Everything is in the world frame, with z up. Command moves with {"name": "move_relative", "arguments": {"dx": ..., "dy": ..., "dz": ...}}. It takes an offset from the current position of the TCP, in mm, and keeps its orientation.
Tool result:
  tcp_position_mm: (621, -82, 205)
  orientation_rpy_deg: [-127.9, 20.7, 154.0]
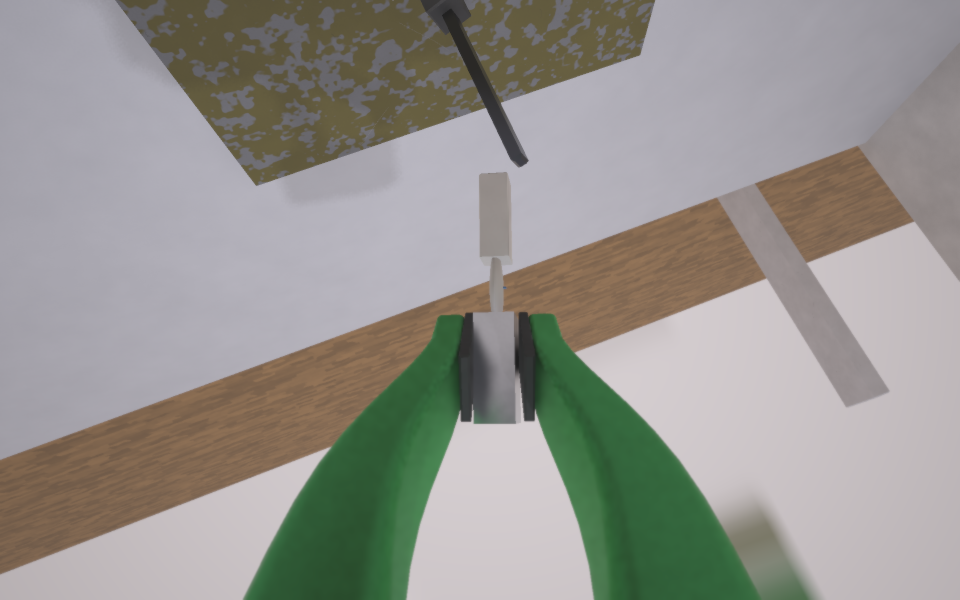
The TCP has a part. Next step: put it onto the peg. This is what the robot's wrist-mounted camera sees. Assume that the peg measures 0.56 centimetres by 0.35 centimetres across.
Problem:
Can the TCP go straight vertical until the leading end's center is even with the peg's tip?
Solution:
{"name": "move_relative", "arguments": {"dx": 0, "dy": 0, "dz": -3}}

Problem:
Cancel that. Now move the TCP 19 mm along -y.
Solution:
{"name": "move_relative", "arguments": {"dx": 0, "dy": -19, "dz": 0}}
